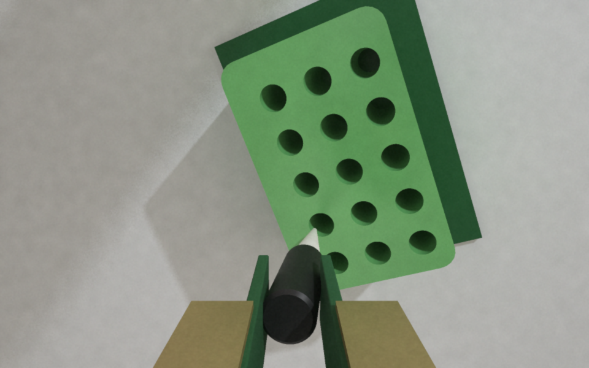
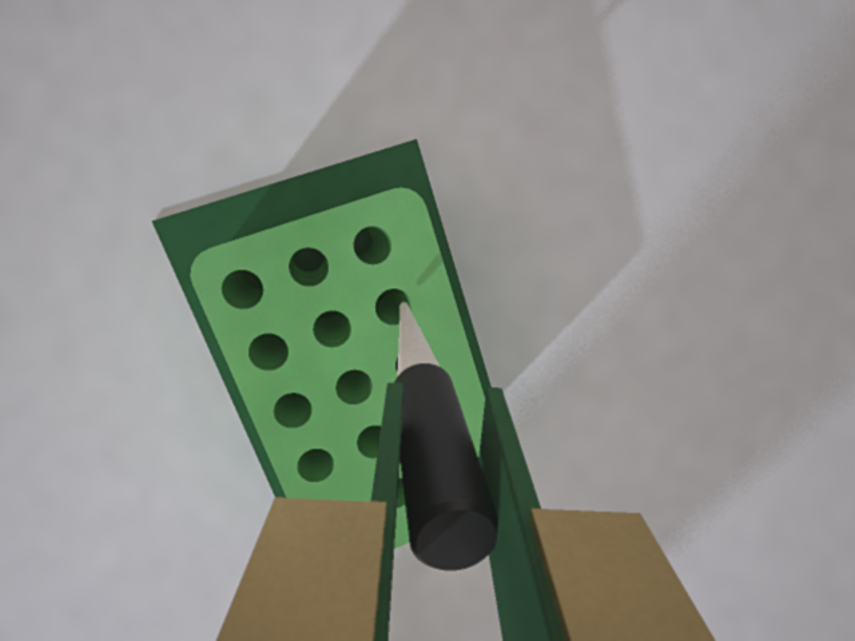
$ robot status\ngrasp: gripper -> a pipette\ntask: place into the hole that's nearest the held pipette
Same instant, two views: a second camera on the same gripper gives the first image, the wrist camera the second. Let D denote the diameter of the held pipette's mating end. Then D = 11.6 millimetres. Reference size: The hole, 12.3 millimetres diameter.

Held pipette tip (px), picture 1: [314, 230]
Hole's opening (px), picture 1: [321, 224]
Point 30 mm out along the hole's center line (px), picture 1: [310, 254]
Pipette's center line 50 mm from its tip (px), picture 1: [305, 261]
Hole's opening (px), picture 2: [393, 307]
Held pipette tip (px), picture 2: [404, 305]
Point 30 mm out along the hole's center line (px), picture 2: [411, 324]
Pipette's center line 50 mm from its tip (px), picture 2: [421, 382]
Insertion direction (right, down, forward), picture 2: [-0.22, -0.18, 0.96]
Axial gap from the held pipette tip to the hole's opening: 4.3 mm
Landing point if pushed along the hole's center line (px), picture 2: [401, 303]
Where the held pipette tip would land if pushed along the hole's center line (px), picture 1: [315, 226]

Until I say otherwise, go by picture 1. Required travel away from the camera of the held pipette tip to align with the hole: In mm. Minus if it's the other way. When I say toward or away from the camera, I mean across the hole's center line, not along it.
-2.0

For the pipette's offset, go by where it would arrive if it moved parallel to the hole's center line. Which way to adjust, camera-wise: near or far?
Near.

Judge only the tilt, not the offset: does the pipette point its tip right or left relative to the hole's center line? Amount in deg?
Left, 1°

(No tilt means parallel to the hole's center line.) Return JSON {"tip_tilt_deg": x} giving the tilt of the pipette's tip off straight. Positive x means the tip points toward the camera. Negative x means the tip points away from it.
{"tip_tilt_deg": -13}

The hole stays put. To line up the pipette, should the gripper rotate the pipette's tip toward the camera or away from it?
Rotate the tip 13° toward the camera.

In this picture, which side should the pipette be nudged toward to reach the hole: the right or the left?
It should be nudged toward the right.

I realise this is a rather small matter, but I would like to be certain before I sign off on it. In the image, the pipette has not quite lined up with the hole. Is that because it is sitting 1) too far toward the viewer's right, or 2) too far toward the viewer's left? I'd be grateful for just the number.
2

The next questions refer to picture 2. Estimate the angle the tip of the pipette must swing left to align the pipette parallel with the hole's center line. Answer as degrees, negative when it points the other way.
6

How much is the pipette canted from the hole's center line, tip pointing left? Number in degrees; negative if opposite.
-6

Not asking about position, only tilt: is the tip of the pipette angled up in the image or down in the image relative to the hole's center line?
Up
